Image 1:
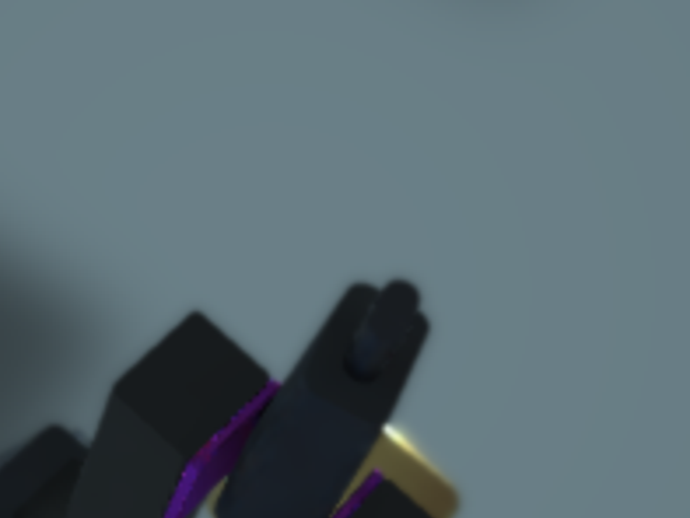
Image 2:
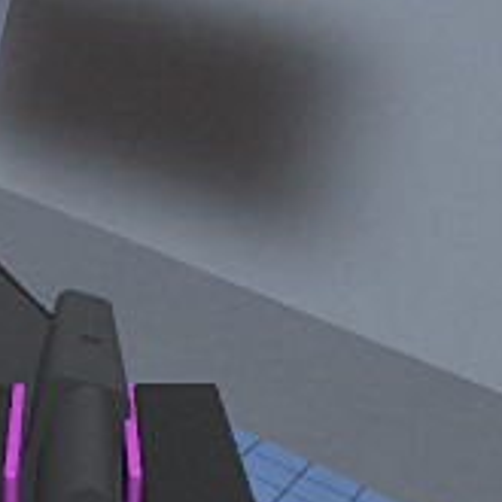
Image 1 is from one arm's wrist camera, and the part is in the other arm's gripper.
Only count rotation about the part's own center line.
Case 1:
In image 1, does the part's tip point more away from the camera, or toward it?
Toward

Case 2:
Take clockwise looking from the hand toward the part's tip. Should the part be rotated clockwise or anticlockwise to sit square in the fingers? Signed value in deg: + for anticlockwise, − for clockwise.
16

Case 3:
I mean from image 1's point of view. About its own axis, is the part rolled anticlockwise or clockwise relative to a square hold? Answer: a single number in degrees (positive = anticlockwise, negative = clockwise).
16

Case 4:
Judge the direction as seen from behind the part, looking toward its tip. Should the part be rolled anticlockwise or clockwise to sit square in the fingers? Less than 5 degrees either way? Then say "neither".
Anticlockwise

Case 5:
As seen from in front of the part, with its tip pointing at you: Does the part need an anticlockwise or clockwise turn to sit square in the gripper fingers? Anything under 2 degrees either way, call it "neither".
Clockwise

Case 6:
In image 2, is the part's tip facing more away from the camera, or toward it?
Away
